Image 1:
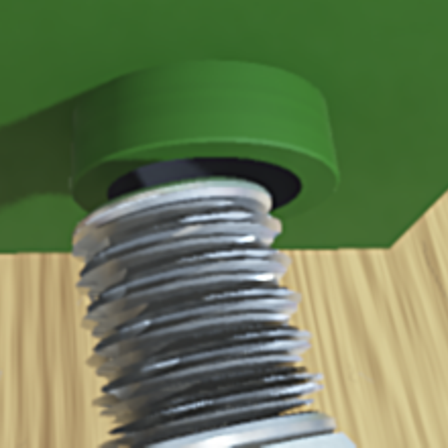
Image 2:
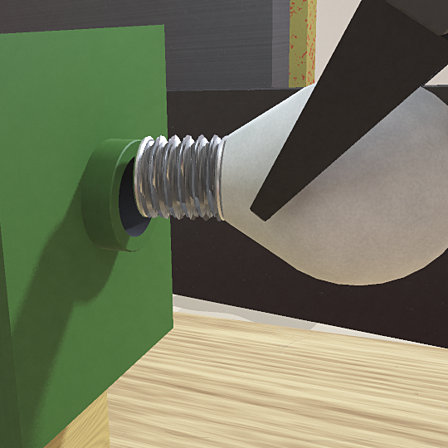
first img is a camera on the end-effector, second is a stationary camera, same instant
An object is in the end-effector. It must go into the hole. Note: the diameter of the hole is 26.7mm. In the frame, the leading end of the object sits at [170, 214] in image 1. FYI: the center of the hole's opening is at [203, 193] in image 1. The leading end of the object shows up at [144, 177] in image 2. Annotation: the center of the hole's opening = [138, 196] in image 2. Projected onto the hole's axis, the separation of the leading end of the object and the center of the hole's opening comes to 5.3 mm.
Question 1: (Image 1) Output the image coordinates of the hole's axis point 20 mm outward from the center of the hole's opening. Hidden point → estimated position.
[216, 356]

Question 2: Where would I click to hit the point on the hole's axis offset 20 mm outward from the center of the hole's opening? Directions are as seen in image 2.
[196, 200]

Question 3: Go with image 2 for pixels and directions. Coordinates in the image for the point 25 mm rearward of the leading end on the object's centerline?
[226, 178]

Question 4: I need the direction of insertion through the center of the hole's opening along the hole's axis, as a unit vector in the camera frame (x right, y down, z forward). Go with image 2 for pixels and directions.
[-0.83, -0.08, 0.55]

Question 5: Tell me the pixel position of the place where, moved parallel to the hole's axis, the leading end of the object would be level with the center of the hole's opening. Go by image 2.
[129, 176]

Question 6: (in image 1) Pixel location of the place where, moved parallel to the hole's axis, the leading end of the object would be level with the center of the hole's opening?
[168, 173]

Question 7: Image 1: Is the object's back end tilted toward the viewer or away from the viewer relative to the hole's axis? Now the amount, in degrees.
0.9° away

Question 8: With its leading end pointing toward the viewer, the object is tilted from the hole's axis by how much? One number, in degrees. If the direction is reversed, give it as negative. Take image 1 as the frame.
0.9

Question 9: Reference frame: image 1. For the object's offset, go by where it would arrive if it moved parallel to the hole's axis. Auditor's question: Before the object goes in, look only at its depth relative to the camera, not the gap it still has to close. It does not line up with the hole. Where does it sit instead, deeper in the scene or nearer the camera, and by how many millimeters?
Nearer the camera, 8.1 mm

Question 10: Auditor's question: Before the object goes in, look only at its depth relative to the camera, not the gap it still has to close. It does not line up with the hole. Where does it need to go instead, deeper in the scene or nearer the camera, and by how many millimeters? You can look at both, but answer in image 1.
Deeper in the scene, 8.1 mm

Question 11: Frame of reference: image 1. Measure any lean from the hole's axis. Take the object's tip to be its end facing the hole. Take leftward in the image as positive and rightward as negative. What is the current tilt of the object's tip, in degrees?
9.2°

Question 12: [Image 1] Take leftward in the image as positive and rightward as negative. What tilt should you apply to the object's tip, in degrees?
-9.2°
